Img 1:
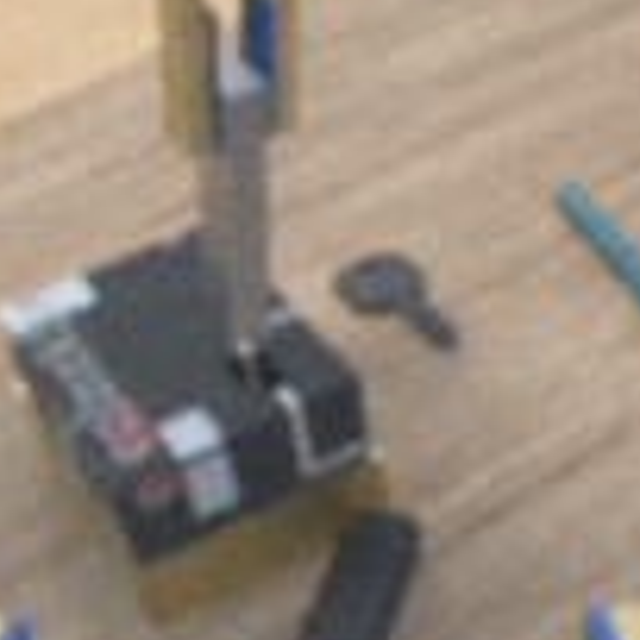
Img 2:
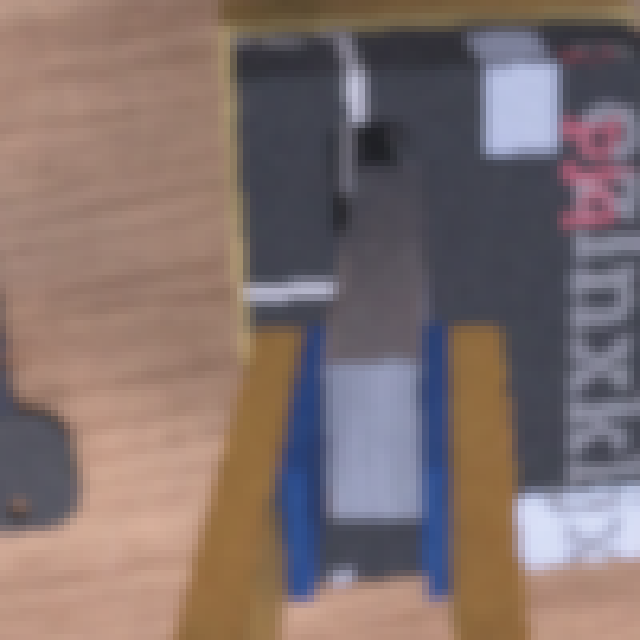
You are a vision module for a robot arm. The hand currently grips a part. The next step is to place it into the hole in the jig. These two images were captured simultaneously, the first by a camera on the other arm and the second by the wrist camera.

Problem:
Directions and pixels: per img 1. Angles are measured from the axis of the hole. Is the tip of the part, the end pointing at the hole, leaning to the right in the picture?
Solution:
No
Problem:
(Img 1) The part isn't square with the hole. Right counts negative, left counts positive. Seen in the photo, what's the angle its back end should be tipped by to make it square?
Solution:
8°
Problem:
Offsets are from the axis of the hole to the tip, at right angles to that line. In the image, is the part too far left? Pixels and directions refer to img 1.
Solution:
Yes
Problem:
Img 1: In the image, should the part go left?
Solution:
No
